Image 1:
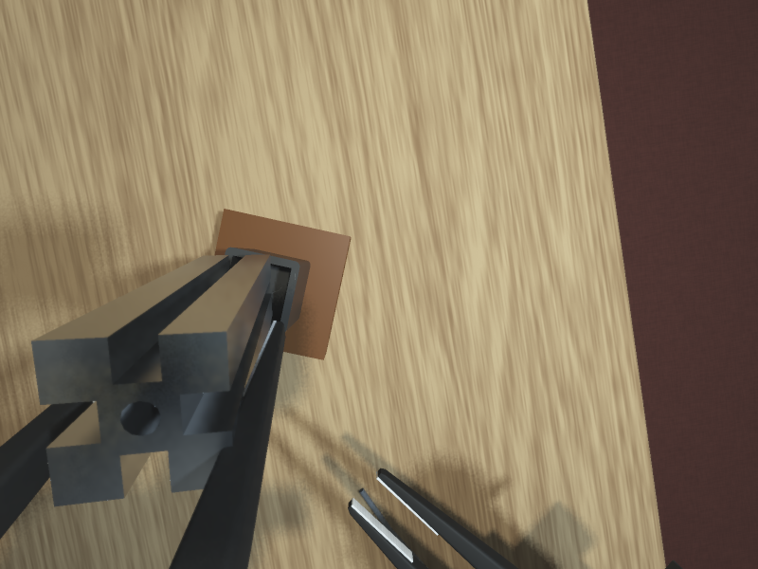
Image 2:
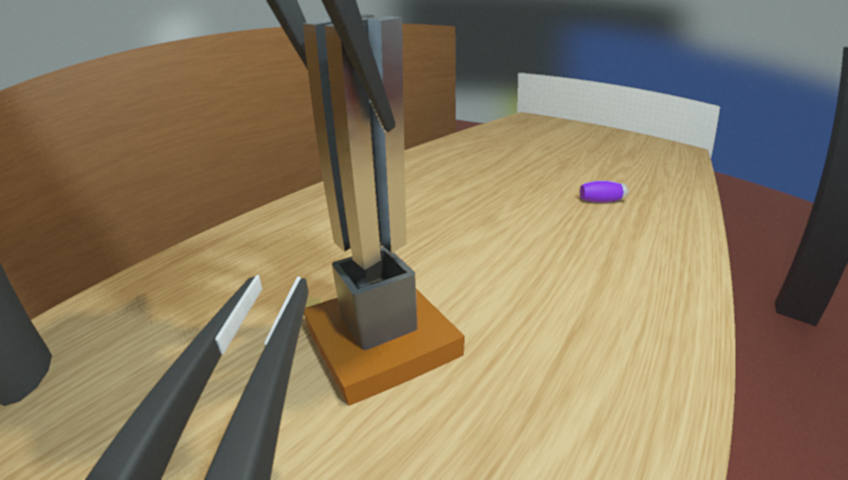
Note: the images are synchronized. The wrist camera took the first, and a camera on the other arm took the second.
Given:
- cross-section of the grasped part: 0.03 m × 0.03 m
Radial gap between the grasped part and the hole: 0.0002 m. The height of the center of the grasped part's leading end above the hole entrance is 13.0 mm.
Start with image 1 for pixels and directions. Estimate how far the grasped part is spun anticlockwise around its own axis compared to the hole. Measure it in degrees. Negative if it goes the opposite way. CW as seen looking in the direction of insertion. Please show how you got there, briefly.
Across its tip, its midline runs from [205, 287] to [271, 285]
Matched to the hole, that would run from [205, 280] to [270, 292]
So it's rolled about 13° anticlockwise
Answer: 13

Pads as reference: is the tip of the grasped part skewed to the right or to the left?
left

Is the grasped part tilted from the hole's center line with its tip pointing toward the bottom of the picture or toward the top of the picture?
up

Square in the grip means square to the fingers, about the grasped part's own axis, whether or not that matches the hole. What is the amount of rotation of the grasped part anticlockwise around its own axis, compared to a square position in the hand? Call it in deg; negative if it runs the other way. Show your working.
Across its tip, its midline runs from [205, 287] to [271, 285]
Square in the fingers, that would run from [205, 287] to [271, 285]
So it's rolled about 0°
Answer: 0

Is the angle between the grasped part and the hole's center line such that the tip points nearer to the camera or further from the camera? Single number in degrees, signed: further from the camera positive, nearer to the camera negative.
8

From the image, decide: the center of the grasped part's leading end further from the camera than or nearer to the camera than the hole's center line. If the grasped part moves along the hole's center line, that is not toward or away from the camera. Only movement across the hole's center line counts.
further

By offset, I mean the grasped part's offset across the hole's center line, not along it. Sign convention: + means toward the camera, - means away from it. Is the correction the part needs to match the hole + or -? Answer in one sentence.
The correction is +.
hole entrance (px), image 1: [256, 290]
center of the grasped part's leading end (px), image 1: [238, 286]
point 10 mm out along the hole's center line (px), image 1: [250, 292]
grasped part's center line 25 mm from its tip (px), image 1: [230, 297]
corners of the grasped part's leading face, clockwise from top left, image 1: [203, 255], [270, 254], [272, 315], [207, 318]
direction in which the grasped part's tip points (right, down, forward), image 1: [-0.19, -0.16, 0.97]
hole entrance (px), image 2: [371, 268]
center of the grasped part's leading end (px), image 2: [369, 243]
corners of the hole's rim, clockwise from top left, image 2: [338, 263], [384, 249], [407, 272], [357, 289]
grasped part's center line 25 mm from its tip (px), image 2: [365, 208]
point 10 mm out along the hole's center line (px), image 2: [370, 253]
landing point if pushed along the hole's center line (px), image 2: [371, 262]
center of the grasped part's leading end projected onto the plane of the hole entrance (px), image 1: [246, 284]
